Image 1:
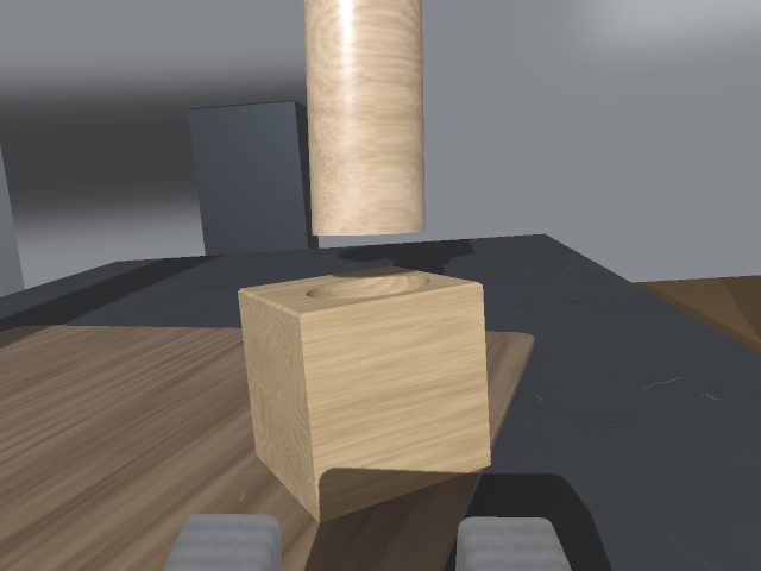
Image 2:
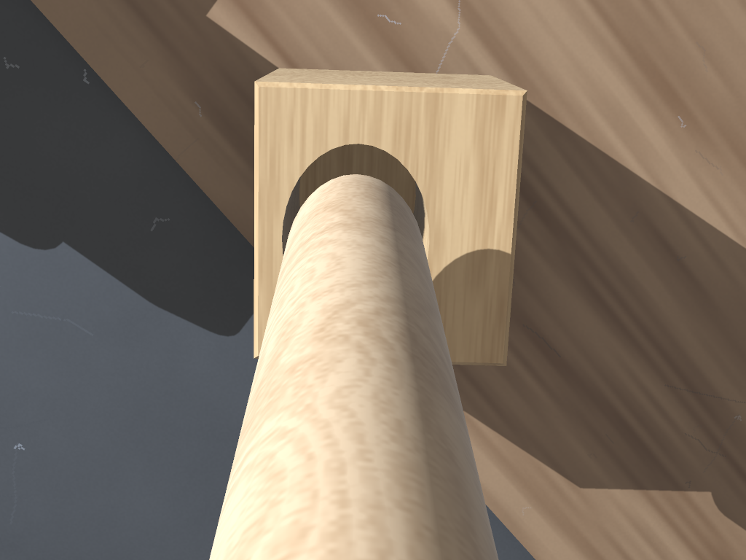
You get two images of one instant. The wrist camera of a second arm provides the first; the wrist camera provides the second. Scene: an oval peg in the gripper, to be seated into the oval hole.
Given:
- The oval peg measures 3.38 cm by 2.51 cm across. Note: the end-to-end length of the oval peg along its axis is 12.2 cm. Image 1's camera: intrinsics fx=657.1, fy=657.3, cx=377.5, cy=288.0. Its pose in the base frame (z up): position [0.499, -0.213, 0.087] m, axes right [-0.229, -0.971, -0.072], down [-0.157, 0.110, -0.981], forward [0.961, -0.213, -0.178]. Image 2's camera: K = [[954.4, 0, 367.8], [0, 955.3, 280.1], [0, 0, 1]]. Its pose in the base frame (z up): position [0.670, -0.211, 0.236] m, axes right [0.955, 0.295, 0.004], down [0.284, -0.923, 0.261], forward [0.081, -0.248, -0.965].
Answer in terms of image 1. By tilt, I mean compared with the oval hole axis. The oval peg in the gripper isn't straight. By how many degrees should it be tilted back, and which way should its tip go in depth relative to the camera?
2°, tip away from the camera
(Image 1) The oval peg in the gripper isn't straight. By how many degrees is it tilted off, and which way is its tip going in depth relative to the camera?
2°, tip toward the camera
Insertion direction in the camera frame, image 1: [0.07, 0.98, 0.18]
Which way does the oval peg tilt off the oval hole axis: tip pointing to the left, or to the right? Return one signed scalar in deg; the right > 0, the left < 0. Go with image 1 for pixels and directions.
-3
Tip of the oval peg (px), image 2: (354, 267)
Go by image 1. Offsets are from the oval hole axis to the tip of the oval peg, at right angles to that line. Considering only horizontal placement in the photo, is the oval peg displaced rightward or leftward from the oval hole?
It's displaced rightward.
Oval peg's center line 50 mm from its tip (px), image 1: (365, 48)
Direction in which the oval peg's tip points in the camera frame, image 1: [0.02, 0.99, 0.14]
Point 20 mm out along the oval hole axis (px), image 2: (354, 265)
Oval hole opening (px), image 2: (355, 240)
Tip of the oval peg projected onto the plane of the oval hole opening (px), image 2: (355, 247)
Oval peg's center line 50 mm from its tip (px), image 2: (354, 385)
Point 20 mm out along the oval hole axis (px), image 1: (364, 216)
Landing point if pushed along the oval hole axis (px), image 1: (373, 286)
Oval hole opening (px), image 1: (369, 286)
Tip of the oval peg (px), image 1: (369, 232)
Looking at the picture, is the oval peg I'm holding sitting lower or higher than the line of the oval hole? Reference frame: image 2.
lower
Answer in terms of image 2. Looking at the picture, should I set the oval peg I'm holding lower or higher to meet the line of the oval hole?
higher
